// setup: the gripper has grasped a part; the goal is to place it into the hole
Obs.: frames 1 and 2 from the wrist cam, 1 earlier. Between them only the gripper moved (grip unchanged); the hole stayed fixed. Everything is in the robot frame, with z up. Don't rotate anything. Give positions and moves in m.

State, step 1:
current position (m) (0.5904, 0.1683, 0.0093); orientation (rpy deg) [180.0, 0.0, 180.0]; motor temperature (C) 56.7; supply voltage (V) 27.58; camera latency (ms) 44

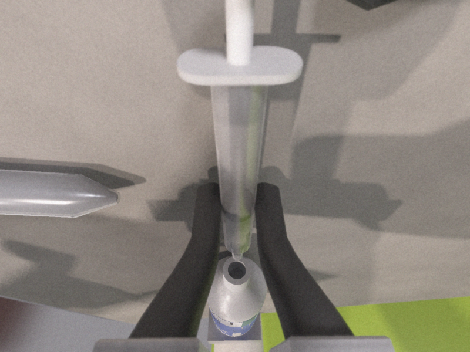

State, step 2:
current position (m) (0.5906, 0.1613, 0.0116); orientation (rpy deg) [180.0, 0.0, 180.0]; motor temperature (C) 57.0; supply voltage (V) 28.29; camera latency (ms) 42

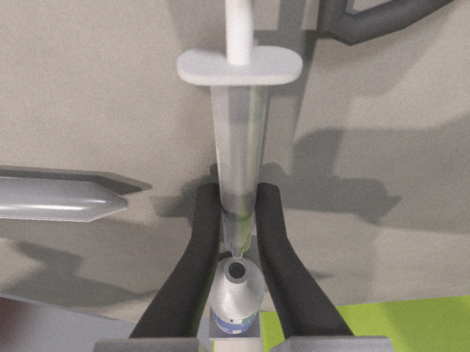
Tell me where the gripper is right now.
(0.5906, 0.1613, 0.0116)
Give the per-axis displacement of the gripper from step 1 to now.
(0.0002, -0.0070, 0.0023)
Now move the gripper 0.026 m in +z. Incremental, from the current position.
(0.0000, 0.0000, 0.0260)
